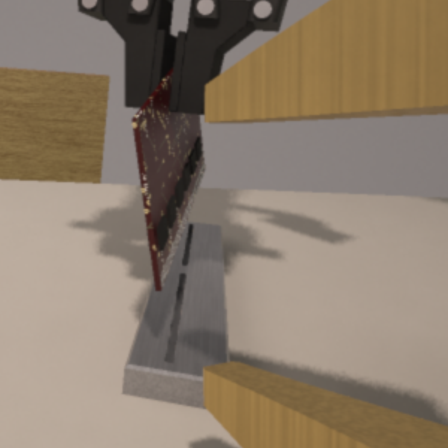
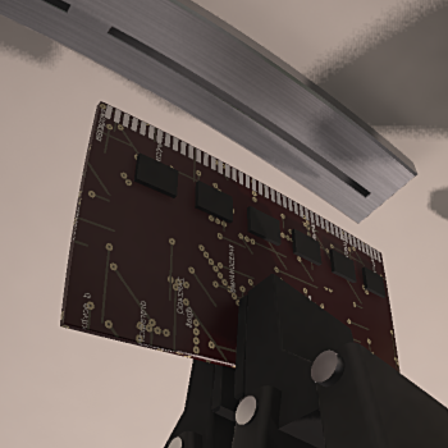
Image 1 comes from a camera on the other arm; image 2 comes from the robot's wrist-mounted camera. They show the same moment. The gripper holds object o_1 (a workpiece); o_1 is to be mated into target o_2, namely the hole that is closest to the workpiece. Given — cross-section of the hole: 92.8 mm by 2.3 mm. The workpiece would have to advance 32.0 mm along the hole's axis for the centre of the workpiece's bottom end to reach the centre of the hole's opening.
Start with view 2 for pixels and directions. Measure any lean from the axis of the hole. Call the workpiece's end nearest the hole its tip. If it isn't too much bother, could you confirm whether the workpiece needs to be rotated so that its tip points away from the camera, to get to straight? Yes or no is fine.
Yes
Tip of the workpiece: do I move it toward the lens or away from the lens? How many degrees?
Away from the lens, 17°
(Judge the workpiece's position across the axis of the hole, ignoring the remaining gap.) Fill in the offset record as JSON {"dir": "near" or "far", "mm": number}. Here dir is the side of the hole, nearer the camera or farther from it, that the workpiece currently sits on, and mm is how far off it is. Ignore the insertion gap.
{"dir": "far", "mm": 4.4}
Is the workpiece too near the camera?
No
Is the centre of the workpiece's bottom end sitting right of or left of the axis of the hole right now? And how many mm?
right, 5.7 mm
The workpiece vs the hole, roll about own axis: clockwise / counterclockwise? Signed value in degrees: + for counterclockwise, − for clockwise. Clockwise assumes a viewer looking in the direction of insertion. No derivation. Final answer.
-6
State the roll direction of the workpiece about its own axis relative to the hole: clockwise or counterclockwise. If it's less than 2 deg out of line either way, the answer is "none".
clockwise
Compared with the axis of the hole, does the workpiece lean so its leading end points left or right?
left
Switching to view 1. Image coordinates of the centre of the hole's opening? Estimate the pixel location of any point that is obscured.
(177, 309)
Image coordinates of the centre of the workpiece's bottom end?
(185, 219)
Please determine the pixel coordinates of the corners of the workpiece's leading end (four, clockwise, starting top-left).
(200, 172), (204, 172), (163, 287), (157, 287)
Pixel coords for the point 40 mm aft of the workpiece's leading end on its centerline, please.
(170, 98)
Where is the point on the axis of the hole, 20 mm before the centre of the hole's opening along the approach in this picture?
(183, 251)
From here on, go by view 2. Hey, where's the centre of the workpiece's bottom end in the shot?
(269, 189)
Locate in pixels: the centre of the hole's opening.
(251, 113)
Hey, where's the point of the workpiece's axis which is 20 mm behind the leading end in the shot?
(274, 260)
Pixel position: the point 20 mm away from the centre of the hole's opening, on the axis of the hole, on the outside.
(248, 147)
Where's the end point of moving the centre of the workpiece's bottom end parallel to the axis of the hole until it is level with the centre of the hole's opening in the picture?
(270, 127)
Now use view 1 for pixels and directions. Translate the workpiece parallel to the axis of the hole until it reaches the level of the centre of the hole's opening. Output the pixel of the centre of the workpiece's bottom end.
(175, 316)
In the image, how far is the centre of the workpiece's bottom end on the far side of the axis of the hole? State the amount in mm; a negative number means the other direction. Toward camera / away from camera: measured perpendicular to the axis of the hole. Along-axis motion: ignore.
-7.2
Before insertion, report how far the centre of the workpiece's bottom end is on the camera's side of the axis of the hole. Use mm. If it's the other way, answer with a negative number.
+7.2
